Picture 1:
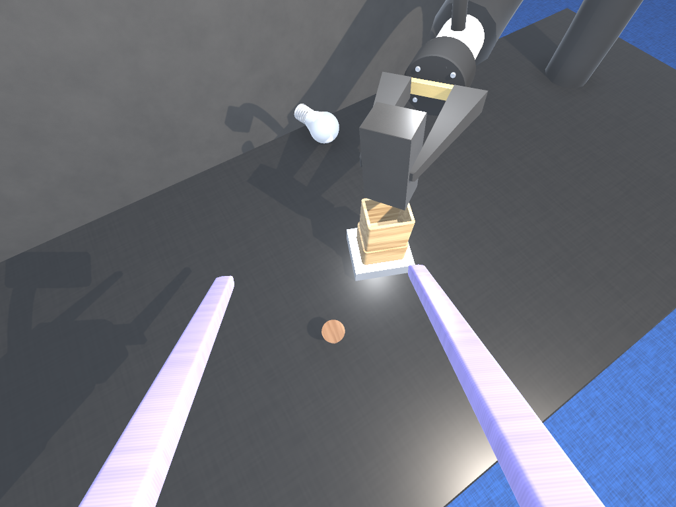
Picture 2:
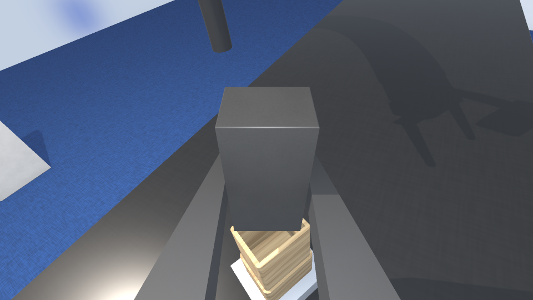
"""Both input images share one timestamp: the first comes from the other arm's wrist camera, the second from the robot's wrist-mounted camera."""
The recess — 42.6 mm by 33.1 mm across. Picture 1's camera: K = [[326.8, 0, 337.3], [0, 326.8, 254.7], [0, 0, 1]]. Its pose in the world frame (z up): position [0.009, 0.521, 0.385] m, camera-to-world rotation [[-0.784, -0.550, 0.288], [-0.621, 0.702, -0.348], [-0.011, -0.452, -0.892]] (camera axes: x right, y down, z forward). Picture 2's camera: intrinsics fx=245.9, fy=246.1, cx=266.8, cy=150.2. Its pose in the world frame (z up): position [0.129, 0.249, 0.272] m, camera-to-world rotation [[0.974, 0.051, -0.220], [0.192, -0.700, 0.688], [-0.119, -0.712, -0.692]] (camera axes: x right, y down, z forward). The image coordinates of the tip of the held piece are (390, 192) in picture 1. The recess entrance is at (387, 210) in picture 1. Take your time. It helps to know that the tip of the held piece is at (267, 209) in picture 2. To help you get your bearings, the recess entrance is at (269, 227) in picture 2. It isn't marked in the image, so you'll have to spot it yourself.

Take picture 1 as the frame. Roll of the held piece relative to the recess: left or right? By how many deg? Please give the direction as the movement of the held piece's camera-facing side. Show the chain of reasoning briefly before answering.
Across its tip, its midline runs from (371, 186) to (411, 198)
Matched to the recess, that would run from (369, 196) to (411, 187)
So it's rolled about 37° left
=> 37 degrees left

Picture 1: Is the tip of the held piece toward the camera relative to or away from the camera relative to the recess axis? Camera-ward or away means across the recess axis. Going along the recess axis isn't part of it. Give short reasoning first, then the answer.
Picture 1: tip at (390, 192), recess at (387, 210)
Picture 2: tip at (267, 209), recess at (269, 227)
Let g be the gap along the axis, d the offset away from picture 1's camera, and s the offset to the right in picture 1
s ≈ -1.1 mm
In picture 1 it looks 18.1 mm out along the axis: 0.58 g + 0.82 d = 18.1
In picture 2 it looks 11.6 mm out along the axis: 0.49 g - 0.87 d - 0.03 s = 11.6
Solving: g = 27.8 mm, d = 2.4 mm
=> away

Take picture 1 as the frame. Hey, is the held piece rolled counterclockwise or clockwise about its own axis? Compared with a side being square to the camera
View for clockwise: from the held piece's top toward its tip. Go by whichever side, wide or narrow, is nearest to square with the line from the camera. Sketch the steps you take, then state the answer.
Across its tip, its midline runs from (371, 186) to (411, 198)
Square to the camera, that would run from (369, 192) to (412, 192)
So it's rolled about 22° clockwise
=> clockwise

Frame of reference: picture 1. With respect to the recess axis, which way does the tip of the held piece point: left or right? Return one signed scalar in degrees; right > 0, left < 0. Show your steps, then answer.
Tip at (390, 192)
50 mm back along its center line: (392, 152)
If it were straight, that would be at (398, 154)
The difference has a component of 7.1 px left
At about 1.2 px/mm, that's 7.1 / 1.2 = 5.9 mm
Its top leans asin(5.9 / 50) = 7° that way, so its tip points right
=> 7

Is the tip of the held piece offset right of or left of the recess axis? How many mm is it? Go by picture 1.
1.1 mm left

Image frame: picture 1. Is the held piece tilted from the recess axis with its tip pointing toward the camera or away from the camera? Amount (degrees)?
1 degree toward
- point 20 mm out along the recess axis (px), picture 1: (390, 199)
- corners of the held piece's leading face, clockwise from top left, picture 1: (377, 174), (417, 186), (404, 210), (364, 197)
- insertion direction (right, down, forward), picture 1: [0.01, 0.45, 0.89]
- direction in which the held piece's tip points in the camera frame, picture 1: [0.12, 0.49, 0.86]
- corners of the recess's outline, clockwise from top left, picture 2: (234, 228), (278, 198), (305, 225), (259, 262)
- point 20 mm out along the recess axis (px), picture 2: (266, 213)
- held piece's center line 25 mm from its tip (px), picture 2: (267, 186)
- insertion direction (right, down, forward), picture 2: [0.12, 0.71, 0.69]
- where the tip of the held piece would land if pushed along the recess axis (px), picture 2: (271, 229)
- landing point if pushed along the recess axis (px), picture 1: (387, 208)

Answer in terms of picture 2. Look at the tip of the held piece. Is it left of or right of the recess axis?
right

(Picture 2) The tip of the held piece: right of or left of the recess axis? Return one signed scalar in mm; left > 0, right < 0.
-1.2
